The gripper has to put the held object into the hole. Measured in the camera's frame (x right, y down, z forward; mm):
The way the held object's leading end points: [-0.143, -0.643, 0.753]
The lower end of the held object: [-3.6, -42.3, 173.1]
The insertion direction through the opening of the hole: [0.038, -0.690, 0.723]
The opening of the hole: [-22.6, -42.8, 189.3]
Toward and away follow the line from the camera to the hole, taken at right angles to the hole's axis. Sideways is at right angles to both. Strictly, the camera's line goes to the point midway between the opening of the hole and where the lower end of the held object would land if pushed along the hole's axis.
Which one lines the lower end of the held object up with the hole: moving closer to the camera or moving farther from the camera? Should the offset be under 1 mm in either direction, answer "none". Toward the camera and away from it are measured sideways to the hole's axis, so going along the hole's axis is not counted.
Farther
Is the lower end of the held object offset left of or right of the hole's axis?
Right
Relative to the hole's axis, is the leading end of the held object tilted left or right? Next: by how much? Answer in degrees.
9.5° left
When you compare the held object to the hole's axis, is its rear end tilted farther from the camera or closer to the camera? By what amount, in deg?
5.2° closer
